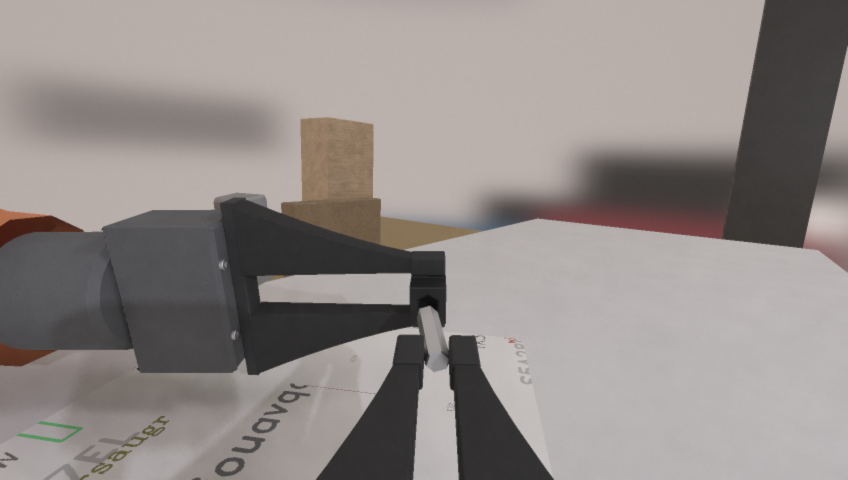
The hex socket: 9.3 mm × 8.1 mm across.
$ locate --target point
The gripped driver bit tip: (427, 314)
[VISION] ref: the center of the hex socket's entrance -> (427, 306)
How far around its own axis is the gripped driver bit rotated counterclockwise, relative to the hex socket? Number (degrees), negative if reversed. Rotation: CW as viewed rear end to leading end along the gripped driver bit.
-16
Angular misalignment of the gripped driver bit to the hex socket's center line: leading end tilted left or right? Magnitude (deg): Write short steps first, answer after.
Leading end at (427, 314)
30 mm back along its center line: (437, 358)
If it were straight, that would be at (424, 358)
The difference has a component of 12.3 px right
At about 3.07 px/mm, that's 12.3 / 3.07 = 4.0 mm
Its rear end leans asin(4.0 / 30) = 8° that way, so its leading end points left
=> left, 8°
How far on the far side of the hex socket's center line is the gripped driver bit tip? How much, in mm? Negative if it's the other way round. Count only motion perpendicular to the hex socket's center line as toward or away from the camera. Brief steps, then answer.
Leading end at (427, 314), hex socket at (427, 306)
Gap along the axis ≈ 10.6 mm
Pushed straight in, it lands at (427, 302)
Its miss has a component of 3.7 px towards the camera
Scale that way ≈ 2.13 px/mm
Offset = 3.7 / 2.13 = 1.7 mm
=> -1.7
